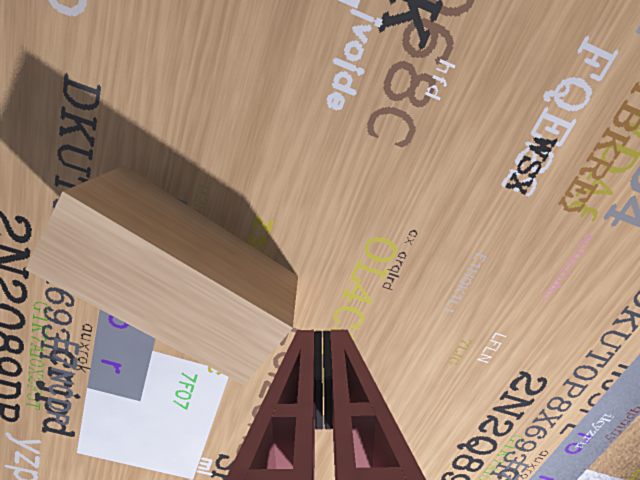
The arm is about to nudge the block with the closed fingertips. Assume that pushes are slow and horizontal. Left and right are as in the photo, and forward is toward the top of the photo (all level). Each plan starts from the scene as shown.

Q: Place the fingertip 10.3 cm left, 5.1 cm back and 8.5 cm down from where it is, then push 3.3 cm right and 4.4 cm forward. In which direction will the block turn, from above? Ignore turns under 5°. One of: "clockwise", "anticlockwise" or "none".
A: clockwise

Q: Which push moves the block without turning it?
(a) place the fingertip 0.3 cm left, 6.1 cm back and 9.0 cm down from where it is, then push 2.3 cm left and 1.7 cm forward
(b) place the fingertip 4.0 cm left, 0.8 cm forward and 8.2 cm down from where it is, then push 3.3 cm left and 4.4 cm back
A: (a)

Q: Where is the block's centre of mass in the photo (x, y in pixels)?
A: (182, 273)

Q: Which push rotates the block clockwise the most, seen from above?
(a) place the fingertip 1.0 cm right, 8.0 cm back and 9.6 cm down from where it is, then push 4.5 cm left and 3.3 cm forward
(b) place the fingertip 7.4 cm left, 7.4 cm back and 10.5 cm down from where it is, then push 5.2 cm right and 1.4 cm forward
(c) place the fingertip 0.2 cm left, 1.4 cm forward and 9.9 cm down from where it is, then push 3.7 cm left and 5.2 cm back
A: (c)

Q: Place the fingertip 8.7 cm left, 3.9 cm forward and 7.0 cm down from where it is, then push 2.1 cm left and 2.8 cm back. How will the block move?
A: It slides, and turns counterclockwise by about 20° (seen from above).

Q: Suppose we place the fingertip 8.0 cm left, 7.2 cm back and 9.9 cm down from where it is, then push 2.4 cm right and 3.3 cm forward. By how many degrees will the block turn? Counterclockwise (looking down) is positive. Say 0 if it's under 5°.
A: 25
